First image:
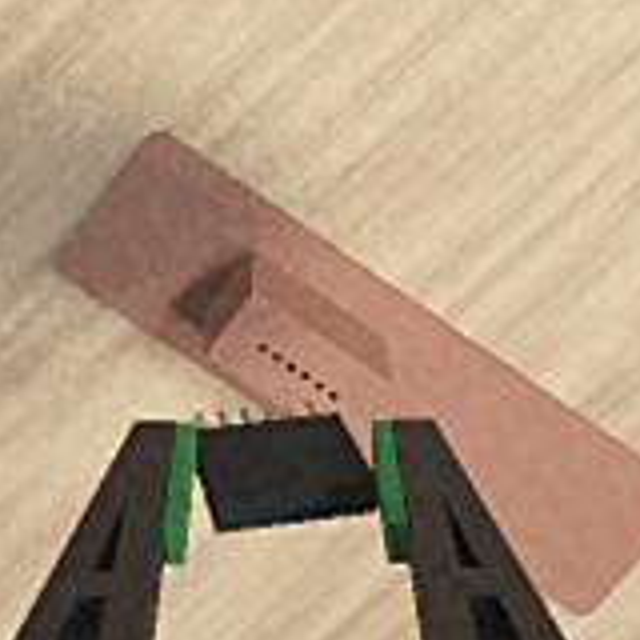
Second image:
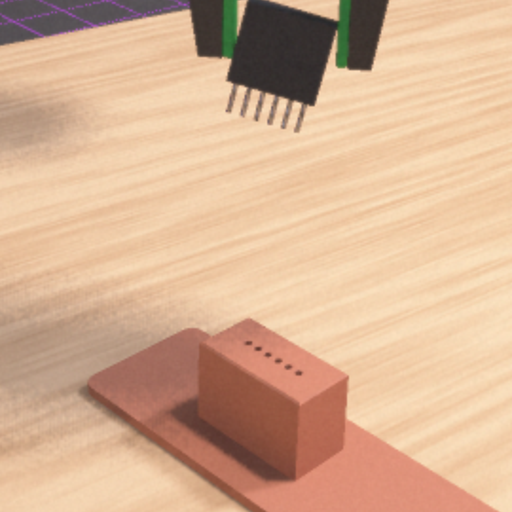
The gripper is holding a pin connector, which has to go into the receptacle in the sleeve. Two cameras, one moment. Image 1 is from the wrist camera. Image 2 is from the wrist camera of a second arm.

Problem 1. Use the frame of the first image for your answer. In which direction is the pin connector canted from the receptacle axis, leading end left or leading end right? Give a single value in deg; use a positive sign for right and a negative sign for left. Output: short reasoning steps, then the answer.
Leading end at (254, 409)
20 mm back along its center line: (294, 499)
If it were straight, that would be at (251, 512)
The difference has a component of 43.0 px right
At about 10.25 px/mm, that's 43.0 / 10.25 = 4.2 mm
Its back end leans asin(4.2 / 20) = 12° that way, so its leading end points left
Answer: -12

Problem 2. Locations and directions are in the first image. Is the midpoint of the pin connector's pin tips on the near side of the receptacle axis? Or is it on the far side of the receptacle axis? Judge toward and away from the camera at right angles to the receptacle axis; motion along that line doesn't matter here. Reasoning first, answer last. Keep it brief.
The first image: leading end at (254, 409), receptacle at (297, 372)
The second image: leading end at (262, 121), receptacle at (272, 357)
Let g be the gap along the axis, d the offset away from the first image's camera, and s the offset to the right in the first image
s ≈ -5.6 mm
In the first image it looks 3.9 mm out along the axis: 0.46 g + 0.89 d + 0.03 s = 3.9
In the second image it looks 41.1 mm out along the axis: 0.82 g - 0.56 d - 0.07 s = 41.1
Solving: g = 39.0 mm, d = -15.6 mm
Answer: near side

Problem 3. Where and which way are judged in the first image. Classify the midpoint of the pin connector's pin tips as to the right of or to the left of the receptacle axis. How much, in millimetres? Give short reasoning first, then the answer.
Leading end at (254, 409), receptacle at (297, 372)
Gap along the axis ≈ 38.9 mm
Pushed straight in, it lands at (257, 272)
Its miss has a component of 38.8 px left
Scale that way ≈ 6.98 px/mm
Offset = 38.8 / 6.98 = 5.6 mm
Answer: left, 5.6 mm

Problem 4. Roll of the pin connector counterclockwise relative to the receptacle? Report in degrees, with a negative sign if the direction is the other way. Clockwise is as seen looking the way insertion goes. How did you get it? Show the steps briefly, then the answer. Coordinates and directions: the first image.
Across its leading end, its midline runs from (195, 416) to (312, 403)
Matched to the receptacle, that would run from (206, 381) to (301, 437)
So it's rolled about 37° counterclockwise
Answer: 37

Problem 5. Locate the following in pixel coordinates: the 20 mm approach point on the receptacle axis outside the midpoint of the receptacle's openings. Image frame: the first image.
(300, 445)

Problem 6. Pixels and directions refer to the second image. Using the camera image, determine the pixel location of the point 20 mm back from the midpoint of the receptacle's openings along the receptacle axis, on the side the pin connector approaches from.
(277, 260)

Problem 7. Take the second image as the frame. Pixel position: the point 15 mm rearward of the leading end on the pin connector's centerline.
(284, 45)

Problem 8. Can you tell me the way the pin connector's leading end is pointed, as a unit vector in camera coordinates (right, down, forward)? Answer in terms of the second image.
[-0.27, 0.90, 0.34]

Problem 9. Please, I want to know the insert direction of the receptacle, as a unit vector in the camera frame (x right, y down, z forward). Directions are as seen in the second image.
[-0.06, 0.92, 0.39]

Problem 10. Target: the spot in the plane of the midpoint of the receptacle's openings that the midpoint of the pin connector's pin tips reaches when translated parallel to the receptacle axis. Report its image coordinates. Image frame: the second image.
(255, 307)
